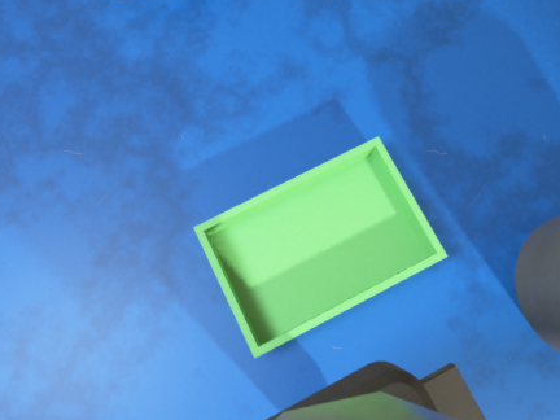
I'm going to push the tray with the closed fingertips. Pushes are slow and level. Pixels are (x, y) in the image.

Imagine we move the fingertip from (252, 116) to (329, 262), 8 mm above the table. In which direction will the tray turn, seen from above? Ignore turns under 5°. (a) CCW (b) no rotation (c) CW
b
